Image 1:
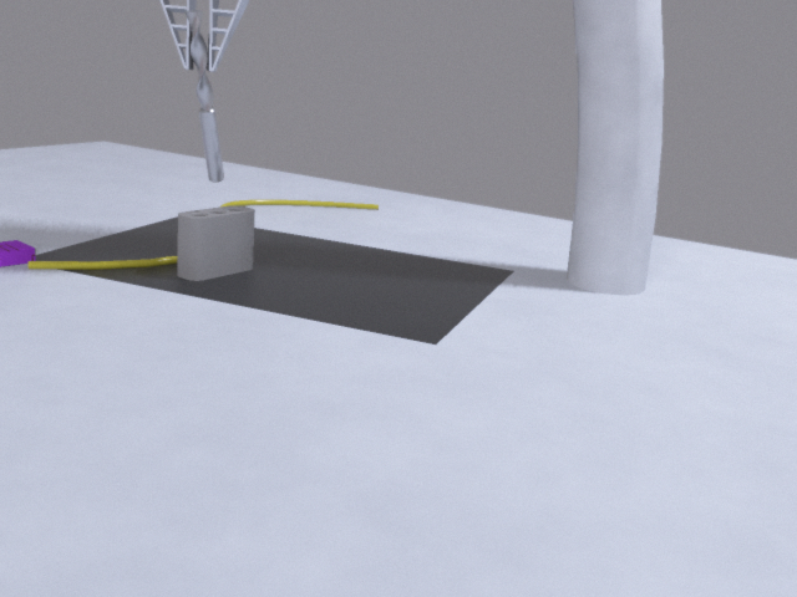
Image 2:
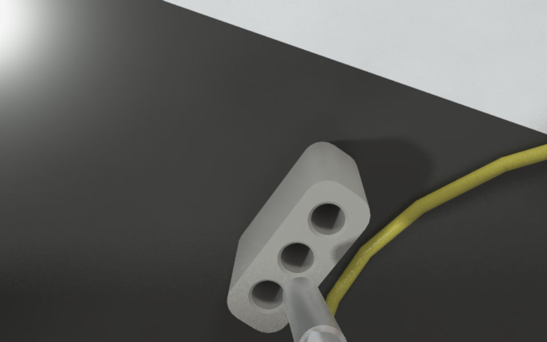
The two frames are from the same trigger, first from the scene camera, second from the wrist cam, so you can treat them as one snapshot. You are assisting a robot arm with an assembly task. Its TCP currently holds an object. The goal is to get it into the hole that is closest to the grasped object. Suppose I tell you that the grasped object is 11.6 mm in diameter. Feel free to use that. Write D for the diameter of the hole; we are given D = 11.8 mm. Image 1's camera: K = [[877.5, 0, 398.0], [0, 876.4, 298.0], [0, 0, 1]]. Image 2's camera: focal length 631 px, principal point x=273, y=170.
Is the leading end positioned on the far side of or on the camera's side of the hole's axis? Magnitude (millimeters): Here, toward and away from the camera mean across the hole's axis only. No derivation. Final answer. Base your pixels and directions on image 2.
0.0 mm
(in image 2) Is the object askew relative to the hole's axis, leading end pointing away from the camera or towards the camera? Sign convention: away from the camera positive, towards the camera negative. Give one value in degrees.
+17
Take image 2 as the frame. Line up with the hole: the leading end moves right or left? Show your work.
Leading end at x=300, y=294, hole at x=297, y=259
Gap along the axis ≈ 24.1 mm
Pushed straight in, it lands at x=300, y=259
Its miss has a component of 2.9 px right
Scale that way ≈ 2.86 px/mm
Offset = 2.9 / 2.86 = 1.0 mm
Final answer: Left
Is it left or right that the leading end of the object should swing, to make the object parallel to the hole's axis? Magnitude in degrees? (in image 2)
5 deg right
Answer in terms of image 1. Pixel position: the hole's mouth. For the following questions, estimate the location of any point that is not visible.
x=217, y=211
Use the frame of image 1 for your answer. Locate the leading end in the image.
x=216, y=179
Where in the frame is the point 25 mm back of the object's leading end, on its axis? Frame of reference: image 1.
x=212, y=148
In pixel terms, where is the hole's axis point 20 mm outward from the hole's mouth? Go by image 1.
x=217, y=185
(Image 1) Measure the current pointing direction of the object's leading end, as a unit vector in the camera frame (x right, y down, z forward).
[0.01, 0.84, 0.54]
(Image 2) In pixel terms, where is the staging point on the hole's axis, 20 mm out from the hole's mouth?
x=297, y=288
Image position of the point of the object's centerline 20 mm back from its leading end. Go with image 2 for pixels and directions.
x=307, y=311
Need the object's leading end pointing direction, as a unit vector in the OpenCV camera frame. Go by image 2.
[-0.05, -0.04, 1.00]
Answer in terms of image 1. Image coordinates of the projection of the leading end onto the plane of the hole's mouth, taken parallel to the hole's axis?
x=215, y=211
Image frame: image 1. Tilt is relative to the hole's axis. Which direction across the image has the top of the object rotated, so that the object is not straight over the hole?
Left
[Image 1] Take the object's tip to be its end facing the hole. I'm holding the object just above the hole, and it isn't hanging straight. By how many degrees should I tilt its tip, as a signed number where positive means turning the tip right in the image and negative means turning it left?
-8°
